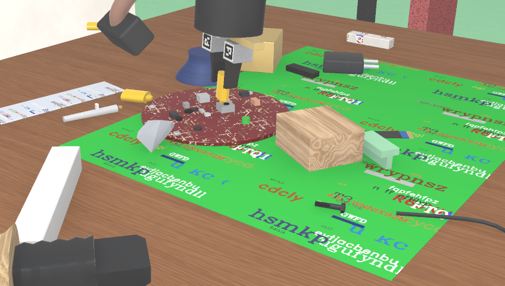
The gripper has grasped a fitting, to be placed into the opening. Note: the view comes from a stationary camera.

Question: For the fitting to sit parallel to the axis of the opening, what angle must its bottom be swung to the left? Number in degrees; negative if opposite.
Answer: -4.9
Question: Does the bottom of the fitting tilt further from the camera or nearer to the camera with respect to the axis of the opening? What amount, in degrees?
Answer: 0.0°
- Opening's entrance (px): [225, 103]
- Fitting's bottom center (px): [221, 103]
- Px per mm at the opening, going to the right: 1.1
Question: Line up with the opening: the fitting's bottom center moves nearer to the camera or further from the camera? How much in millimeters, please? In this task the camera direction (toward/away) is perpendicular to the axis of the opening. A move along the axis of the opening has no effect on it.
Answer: Unclear from this view: somewhere between 1.0 mm further and 12.0 mm further. A closer look or another angle would help.
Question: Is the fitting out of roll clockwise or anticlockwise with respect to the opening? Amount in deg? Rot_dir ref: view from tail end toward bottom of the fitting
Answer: Hard to tell from this view: probably between 37.0° clockwise and 22.0° anticlockwise. I'd look again from closer, or from another side.
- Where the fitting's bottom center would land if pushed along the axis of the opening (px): [221, 104]
